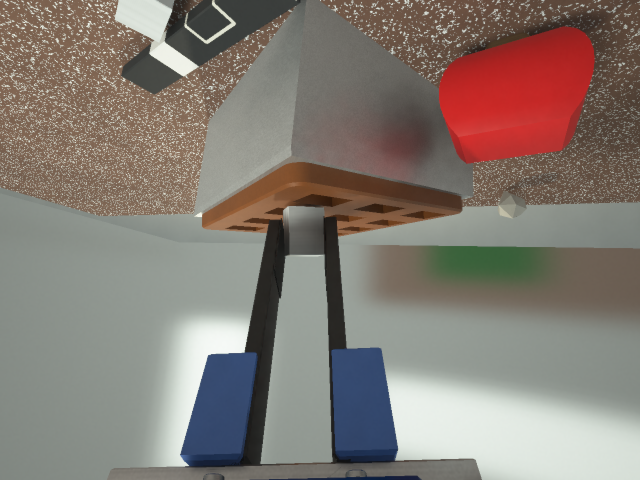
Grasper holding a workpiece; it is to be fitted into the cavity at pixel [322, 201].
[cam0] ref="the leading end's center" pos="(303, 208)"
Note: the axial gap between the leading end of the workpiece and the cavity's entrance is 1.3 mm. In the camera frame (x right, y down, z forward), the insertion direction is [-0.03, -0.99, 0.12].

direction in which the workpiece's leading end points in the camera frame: [-0.03, -0.99, 0.12]
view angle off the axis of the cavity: 76°
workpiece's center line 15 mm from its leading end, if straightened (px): (304, 236)
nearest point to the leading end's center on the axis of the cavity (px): (323, 203)
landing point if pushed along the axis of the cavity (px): (303, 206)
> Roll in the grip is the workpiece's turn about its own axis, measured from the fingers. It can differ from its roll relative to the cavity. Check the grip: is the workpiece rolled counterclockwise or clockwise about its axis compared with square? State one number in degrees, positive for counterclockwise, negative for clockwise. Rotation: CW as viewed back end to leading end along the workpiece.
-23
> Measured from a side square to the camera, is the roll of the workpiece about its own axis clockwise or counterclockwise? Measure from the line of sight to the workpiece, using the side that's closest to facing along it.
clockwise
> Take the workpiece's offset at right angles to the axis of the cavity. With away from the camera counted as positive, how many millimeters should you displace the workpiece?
-10.4 mm
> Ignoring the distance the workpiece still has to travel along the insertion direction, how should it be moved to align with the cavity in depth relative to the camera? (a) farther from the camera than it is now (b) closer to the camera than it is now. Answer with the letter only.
b
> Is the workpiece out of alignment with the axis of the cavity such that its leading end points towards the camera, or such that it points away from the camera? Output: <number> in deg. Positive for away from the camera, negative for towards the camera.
0
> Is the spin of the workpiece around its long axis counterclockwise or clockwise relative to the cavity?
counterclockwise
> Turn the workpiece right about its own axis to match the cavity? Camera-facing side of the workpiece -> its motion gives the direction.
yes
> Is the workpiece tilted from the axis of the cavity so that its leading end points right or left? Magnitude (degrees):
0°
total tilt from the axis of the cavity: 0°
